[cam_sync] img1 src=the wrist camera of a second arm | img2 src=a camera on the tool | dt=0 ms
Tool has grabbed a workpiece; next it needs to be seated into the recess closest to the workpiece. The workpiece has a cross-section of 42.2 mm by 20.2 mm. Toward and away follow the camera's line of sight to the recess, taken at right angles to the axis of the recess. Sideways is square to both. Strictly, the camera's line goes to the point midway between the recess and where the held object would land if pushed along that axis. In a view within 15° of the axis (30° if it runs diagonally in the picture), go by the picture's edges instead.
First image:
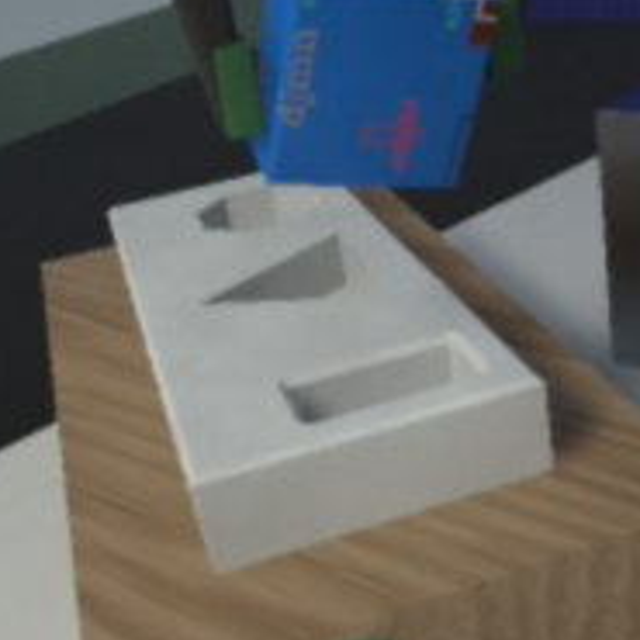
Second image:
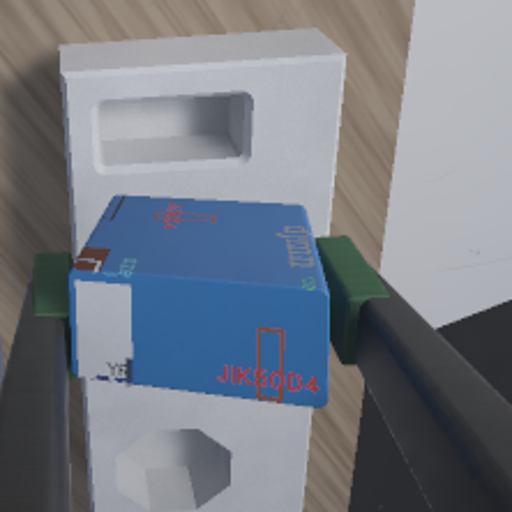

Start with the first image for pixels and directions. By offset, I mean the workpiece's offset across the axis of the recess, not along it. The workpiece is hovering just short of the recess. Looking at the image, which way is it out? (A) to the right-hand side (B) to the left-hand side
A
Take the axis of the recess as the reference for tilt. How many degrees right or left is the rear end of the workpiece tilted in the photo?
18° right.
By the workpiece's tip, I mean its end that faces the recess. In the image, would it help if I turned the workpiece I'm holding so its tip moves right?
Yes
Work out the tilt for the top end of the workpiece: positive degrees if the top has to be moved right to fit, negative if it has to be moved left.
-18°
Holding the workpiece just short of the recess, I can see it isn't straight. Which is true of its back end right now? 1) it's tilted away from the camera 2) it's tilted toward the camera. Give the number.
2
